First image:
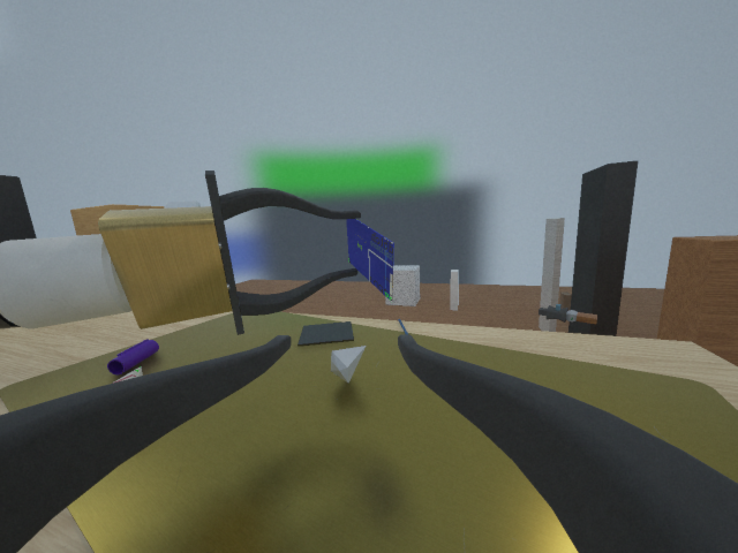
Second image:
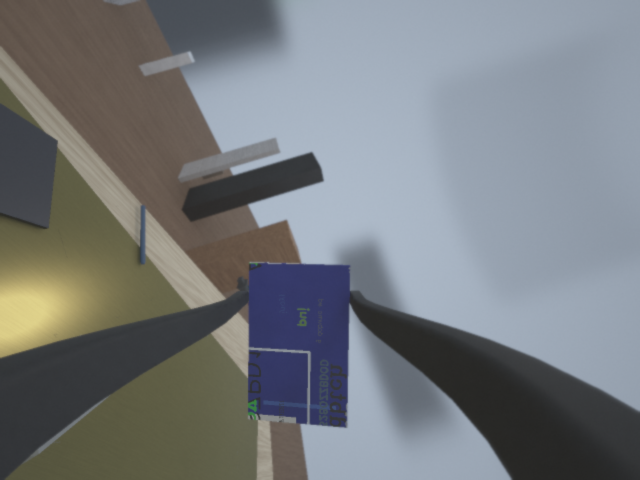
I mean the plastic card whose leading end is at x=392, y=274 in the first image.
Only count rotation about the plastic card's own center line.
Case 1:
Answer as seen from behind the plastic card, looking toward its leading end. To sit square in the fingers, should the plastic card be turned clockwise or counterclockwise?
Counterclockwise

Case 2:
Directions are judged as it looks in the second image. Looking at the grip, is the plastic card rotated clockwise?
Yes

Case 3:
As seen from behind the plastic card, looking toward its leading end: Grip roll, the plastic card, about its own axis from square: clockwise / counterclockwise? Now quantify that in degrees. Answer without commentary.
6° clockwise

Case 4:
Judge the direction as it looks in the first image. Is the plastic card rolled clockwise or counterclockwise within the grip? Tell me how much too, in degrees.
6° counterclockwise
